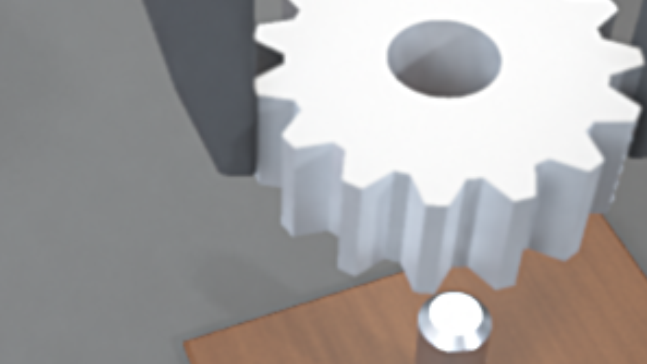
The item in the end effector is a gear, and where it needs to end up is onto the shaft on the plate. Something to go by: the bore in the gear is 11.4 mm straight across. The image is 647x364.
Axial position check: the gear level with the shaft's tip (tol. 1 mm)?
No
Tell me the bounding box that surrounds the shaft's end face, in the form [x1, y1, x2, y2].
[430, 294, 480, 333]
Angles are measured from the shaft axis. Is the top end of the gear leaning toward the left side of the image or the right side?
Right side
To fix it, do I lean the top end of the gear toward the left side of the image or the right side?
Left side
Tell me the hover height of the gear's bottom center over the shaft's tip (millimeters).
29.0 mm
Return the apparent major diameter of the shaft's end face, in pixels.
50 px
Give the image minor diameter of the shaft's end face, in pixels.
39 px
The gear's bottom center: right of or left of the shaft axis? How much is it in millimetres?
Left, 4.3 mm
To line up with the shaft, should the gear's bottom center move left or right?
Right
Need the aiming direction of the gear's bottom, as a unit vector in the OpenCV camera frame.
[0.09, 0.65, 0.76]
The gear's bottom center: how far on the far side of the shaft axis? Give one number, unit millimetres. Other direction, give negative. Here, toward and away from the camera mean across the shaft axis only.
0.4
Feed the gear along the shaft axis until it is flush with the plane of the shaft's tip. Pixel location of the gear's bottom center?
(419, 307)
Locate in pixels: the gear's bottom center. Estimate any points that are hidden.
(431, 149)
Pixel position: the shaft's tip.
(455, 313)
